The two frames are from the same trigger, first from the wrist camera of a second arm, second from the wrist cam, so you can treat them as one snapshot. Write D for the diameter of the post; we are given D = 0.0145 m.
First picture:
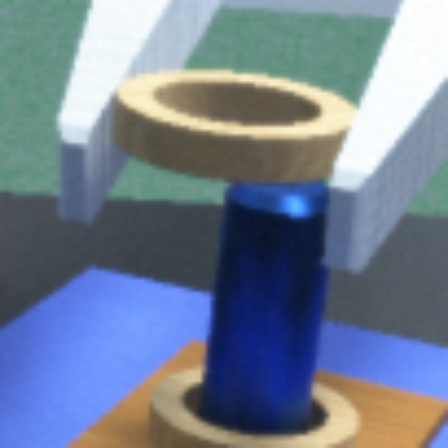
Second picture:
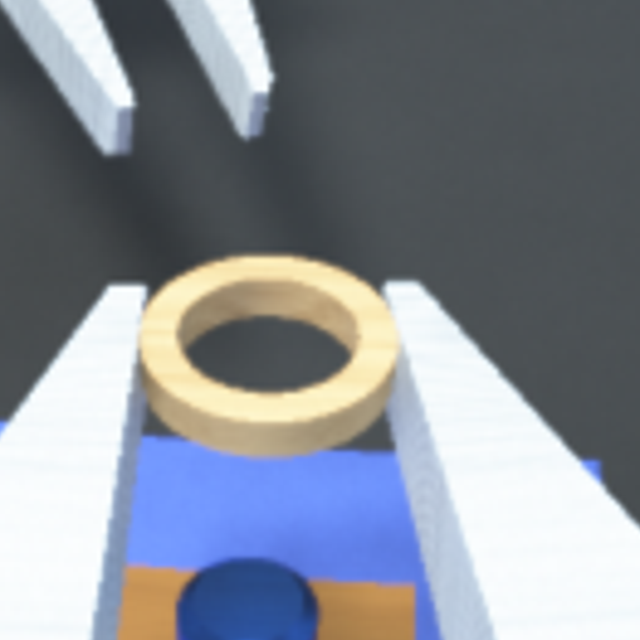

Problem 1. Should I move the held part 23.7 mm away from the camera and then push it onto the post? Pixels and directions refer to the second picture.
No. That move goes the wrong way. Shift the held part 23.7 mm toward the camera. Then guide it straight on.
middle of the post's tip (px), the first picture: (283, 183)
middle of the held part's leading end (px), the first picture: (231, 148)
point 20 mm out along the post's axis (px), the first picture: (303, 30)
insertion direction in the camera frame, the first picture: [-0.07, 0.94, 0.34]
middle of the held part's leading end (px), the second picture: (267, 371)
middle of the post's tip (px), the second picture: (247, 599)
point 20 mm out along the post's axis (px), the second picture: (250, 466)
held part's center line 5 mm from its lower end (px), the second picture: (268, 336)
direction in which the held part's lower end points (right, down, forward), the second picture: [0.00, 0.89, 0.45]
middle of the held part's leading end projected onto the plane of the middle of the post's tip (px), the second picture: (265, 437)
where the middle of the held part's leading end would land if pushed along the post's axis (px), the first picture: (221, 232)
